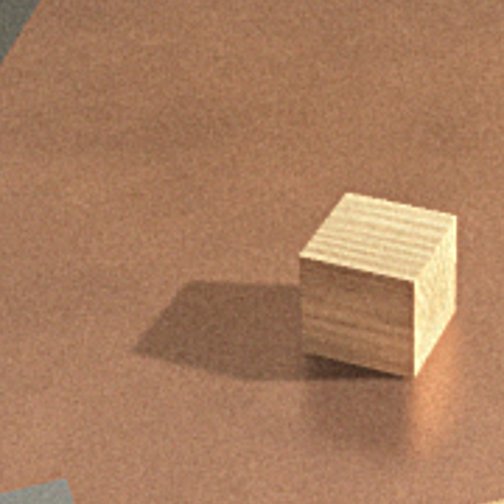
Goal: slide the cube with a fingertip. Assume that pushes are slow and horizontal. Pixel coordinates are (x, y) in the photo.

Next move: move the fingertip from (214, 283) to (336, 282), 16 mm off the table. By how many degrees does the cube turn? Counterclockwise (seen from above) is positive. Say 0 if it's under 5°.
0
